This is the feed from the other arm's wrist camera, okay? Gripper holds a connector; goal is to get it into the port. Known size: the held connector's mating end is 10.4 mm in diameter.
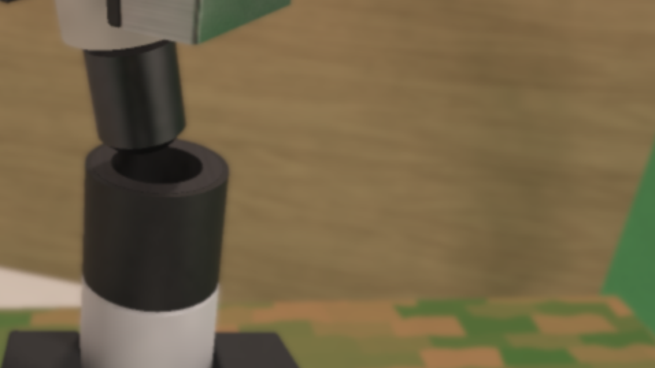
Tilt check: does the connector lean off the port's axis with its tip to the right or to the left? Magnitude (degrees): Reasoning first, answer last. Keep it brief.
Tip at (143, 140)
10 mm back along its center line: (131, 60)
If it were straight, that would be at (147, 58)
The difference has a component of 16.2 px to the left
At about 8.97 px/mm, that's 16.2 / 8.97 = 1.8 mm
Its rear end leans asin(1.8 / 10) = 10° that way, so its tip points to the right
So: 10° right

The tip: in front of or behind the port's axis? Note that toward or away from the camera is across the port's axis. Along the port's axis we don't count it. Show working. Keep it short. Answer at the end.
Tip at (143, 140), port at (156, 163)
Gap along the axis ≈ 3.8 mm
Pushed straight in, it lands at (141, 169)
Its miss has a component of 6.7 px toward the viewer
Scale that way ≈ 3.57 px/mm
Offset = 6.7 / 3.57 = 1.9 mm
So: in front

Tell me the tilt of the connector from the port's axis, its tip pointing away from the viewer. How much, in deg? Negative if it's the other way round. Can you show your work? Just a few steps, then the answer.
If it were straight, the connector would be seen about 67° from end-on
It's seen about 64° from end-on
Its rear end leans 67 - 64 = 3° toward the viewer, so its tip points away from the viewer
So: +3

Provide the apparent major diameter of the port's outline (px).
93

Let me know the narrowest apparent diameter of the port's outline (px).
39
